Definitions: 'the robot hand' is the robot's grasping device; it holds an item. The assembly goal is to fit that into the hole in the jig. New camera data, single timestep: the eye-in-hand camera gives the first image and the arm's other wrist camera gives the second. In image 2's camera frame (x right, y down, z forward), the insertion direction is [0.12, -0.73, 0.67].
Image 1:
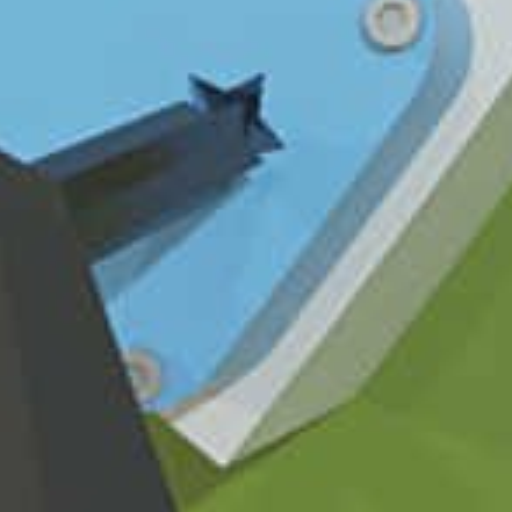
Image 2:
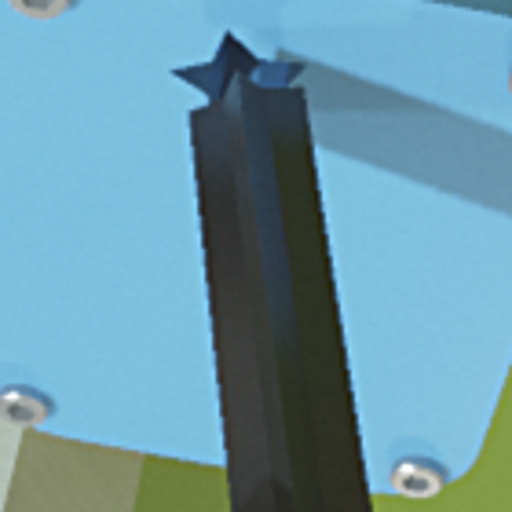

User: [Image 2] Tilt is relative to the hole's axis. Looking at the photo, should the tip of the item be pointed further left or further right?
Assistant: It should be pointed further right.
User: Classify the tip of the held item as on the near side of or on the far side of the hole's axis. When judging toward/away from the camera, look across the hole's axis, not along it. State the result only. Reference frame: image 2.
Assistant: near side
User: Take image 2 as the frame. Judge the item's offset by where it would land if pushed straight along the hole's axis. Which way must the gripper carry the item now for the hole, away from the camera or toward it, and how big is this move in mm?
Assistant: Away from the camera, 1.3 mm.
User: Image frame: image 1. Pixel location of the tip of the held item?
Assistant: (217, 143)
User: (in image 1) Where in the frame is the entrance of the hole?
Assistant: (225, 127)
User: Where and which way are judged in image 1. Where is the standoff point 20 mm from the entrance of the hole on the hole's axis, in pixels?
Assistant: (155, 125)
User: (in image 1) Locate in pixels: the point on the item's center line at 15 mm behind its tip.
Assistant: (144, 177)
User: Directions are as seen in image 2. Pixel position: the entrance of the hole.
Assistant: (242, 84)
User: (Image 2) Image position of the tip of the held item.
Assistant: (249, 109)
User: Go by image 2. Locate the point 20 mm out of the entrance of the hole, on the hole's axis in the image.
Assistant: (206, 262)
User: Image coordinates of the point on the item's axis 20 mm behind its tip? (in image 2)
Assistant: (274, 295)
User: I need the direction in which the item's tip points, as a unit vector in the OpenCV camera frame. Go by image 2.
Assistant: [-0.12, -0.74, 0.66]
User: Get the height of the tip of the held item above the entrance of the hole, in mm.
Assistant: 3.9 mm
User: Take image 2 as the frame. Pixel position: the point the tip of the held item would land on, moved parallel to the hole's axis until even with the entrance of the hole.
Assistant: (255, 76)
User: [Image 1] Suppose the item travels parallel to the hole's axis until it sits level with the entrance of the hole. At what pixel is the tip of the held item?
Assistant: (229, 143)
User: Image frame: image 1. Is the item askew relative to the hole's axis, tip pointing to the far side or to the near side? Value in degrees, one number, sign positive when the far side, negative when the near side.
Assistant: -7
